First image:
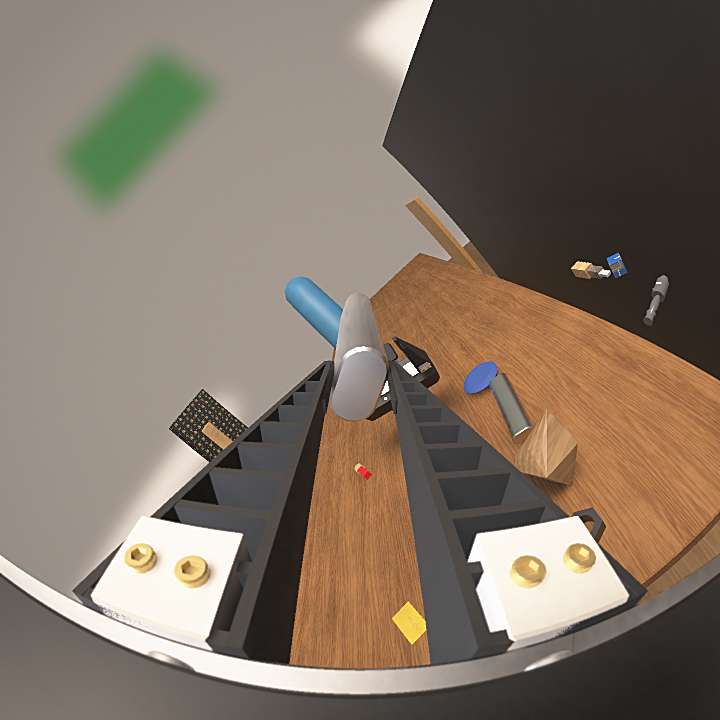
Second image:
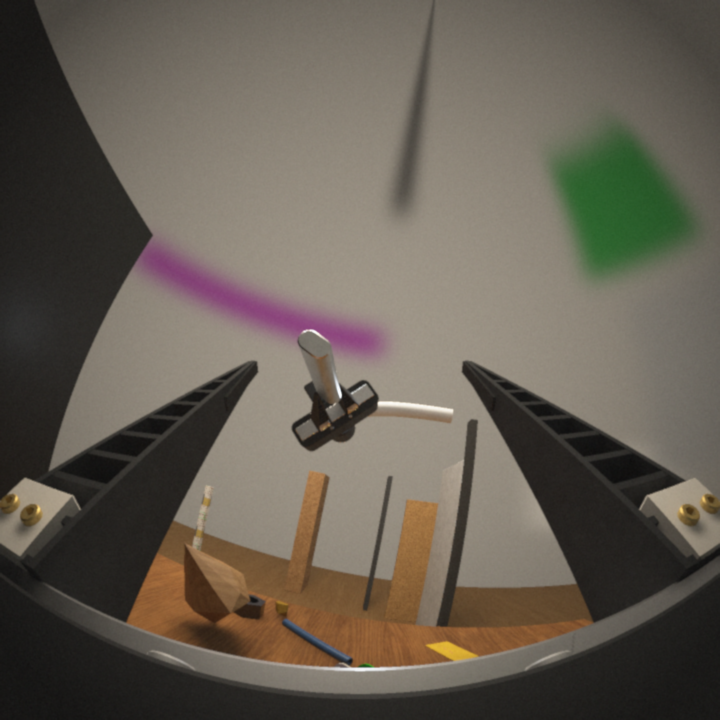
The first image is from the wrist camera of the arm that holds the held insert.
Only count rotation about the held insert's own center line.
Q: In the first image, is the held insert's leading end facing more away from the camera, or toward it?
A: away
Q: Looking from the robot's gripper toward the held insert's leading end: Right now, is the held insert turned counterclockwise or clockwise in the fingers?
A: clockwise
